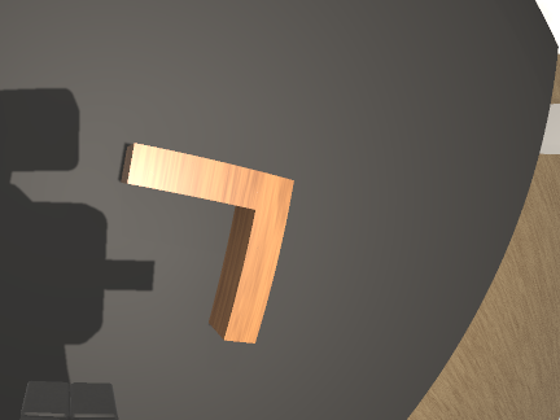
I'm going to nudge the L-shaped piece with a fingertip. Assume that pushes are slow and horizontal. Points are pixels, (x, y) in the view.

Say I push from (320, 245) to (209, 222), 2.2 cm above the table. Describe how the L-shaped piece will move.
It slides along with almost no turn.
